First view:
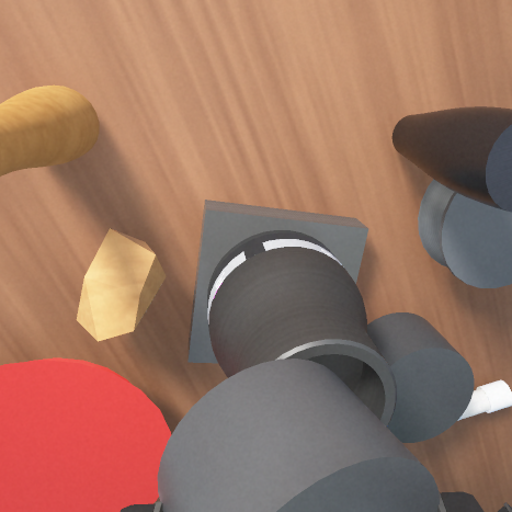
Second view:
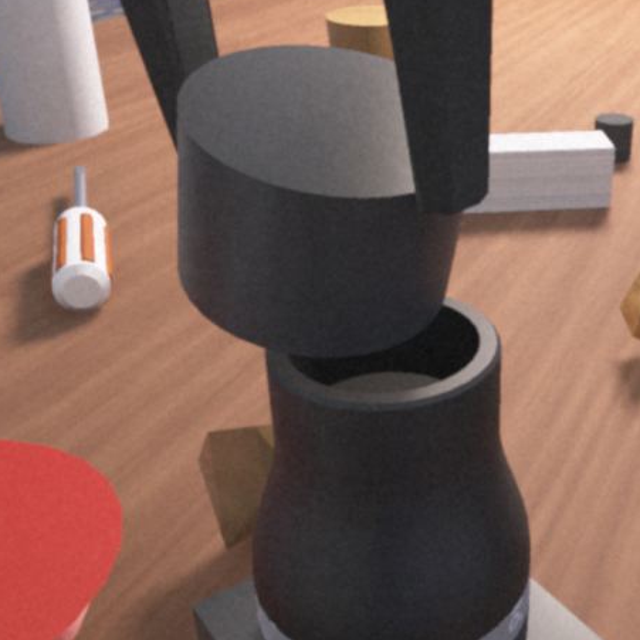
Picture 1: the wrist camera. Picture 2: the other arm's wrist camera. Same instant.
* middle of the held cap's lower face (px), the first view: (263, 449)
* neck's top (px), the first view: (323, 411)
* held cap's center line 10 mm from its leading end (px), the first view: (282, 482)
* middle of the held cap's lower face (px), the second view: (316, 267)
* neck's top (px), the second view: (384, 340)
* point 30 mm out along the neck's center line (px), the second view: (377, 176)
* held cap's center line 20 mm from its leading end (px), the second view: (326, 173)
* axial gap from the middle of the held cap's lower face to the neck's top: 8.7 mm
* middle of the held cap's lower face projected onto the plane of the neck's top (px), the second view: (319, 310)
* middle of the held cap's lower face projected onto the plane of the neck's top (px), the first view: (258, 423)

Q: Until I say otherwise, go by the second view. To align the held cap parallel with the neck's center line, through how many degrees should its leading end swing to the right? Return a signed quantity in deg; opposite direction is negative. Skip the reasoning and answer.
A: 9

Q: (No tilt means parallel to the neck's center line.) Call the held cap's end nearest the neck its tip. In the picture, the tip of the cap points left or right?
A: left

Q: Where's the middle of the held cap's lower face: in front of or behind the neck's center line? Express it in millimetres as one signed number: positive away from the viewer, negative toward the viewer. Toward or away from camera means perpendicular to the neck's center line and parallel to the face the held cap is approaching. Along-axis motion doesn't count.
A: 12.3

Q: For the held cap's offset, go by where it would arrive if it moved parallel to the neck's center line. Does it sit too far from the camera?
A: Yes.

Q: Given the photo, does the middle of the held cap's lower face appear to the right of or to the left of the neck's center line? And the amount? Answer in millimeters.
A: left, 11.0 mm

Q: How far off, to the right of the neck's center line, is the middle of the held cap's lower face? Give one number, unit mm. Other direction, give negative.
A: -11.0

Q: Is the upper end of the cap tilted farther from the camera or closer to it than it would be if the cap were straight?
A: closer

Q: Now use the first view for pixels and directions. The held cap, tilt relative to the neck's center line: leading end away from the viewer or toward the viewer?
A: toward
